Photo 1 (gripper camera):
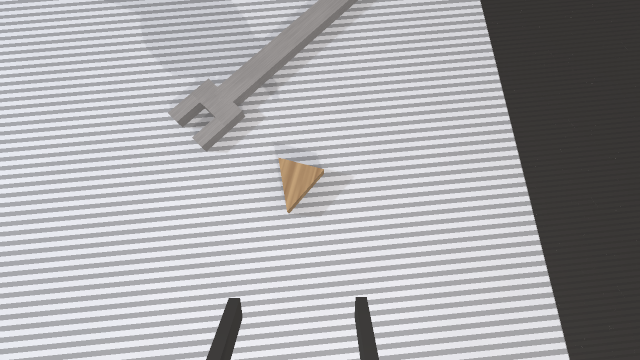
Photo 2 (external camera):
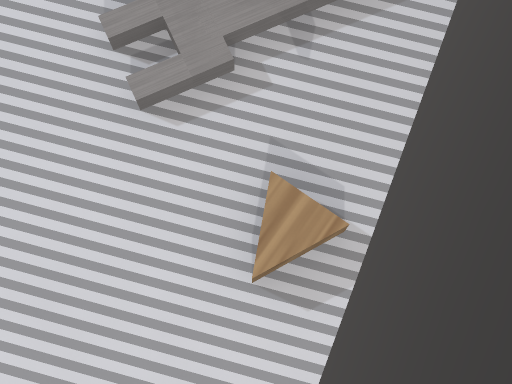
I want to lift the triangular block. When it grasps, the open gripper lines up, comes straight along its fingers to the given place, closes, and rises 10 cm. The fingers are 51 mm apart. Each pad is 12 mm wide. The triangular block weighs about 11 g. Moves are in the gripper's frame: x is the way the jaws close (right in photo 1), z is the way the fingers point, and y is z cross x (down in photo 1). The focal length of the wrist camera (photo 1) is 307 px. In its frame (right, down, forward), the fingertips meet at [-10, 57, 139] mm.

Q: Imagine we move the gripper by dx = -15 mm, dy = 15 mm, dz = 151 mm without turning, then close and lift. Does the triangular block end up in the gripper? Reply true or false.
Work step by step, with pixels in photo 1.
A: Open fingertips: [265, 194] and [320, 193]
Their height above the table: 15 mm
Way in: clear.
The fingers overlap it by 7 mm from their tips.
They meet a corner or a slope.
That's too steep for friction to hold.
Answer: false
